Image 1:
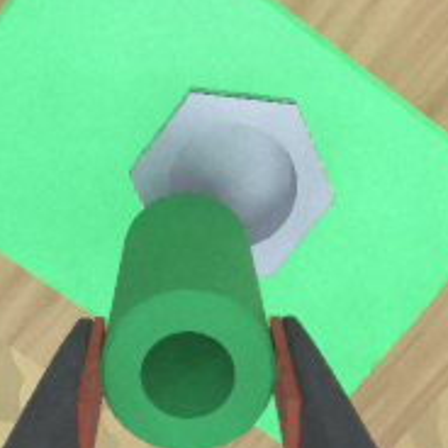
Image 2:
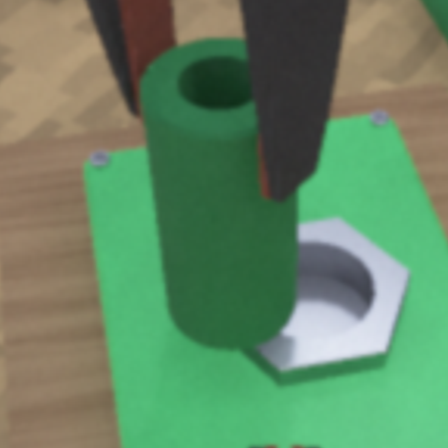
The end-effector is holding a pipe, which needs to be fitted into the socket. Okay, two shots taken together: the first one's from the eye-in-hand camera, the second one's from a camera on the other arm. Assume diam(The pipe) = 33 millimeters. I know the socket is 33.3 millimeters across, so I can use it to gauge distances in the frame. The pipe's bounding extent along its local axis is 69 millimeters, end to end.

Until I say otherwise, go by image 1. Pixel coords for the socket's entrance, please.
(232, 187)

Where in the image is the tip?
(186, 254)

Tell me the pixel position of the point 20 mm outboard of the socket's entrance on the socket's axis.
(237, 209)

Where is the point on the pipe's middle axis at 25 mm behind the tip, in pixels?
(187, 289)

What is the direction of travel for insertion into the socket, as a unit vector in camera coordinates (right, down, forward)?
[-0.01, -0.23, 0.97]

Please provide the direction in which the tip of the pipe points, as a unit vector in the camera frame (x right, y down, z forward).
[-0.01, -0.23, 0.97]

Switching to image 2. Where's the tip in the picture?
(232, 298)

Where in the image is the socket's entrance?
(311, 288)

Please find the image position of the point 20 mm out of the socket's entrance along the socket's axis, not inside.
(313, 234)

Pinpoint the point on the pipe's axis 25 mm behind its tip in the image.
(228, 230)

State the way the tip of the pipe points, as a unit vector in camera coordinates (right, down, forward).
[0.00, 0.66, 0.75]

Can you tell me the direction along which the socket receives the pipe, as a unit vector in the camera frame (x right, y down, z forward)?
[0.00, 0.66, 0.75]

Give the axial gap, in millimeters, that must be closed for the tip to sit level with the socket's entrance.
2.2 mm

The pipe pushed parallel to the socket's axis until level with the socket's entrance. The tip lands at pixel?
(232, 304)

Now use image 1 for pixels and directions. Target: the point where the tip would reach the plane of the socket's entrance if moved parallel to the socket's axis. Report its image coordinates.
(186, 251)

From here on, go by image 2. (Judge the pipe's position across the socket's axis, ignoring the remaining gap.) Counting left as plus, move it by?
-20.3 mm

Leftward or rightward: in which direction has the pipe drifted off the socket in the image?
Leftward

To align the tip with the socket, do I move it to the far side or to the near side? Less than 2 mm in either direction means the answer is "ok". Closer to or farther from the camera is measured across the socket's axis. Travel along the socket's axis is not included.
Far side

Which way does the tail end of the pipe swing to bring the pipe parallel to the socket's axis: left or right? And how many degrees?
0 degrees
